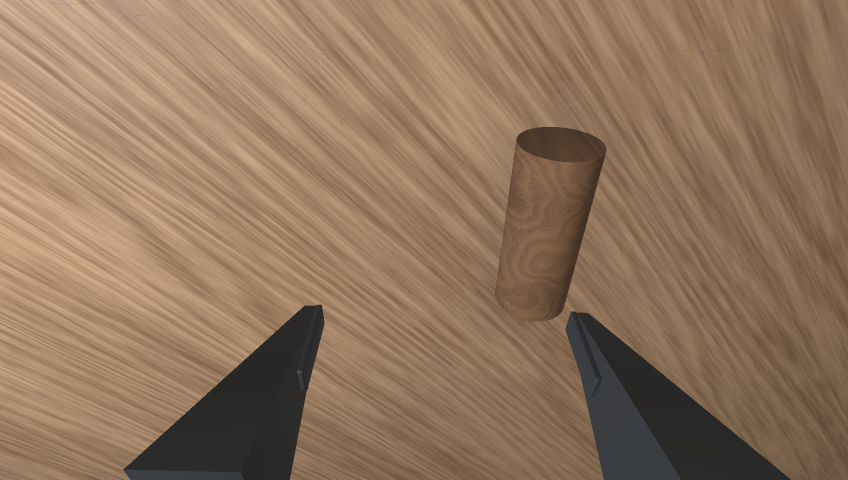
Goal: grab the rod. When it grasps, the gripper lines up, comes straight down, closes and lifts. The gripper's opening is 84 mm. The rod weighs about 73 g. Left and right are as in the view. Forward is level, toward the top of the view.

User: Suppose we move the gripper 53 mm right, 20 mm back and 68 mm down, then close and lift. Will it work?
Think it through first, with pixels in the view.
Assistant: Open fingertips: [463, 244] and [631, 249]
Their height above the table: 35 mm
Way in: clear.
The fingers overlap it by 5 mm from their tips.
They meet a corner or a slope.
That's too steep for friction to hold.
Answer: No.

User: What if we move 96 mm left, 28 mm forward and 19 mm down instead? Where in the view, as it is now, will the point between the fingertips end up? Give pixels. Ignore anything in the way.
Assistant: [165, 218]

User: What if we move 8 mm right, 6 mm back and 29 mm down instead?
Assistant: [462, 274]

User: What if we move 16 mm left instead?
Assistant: [399, 316]

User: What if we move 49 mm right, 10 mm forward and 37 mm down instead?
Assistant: [565, 232]

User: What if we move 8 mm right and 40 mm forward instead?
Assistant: [479, 219]

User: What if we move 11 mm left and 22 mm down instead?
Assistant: [415, 274]
